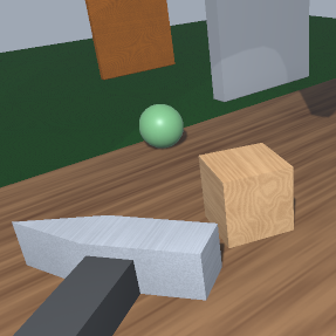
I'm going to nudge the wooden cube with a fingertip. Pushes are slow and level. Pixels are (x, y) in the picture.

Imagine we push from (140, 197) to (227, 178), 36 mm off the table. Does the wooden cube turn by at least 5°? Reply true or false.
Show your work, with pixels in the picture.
In the picture, it goes mostly right.
The center of mass is at (246, 193). Projected to the push's height, it's at (245, 174).
The push's line passes through the center of mass.
Pushing right, through the center of mass, slides it with almost no turn.
Answer: false
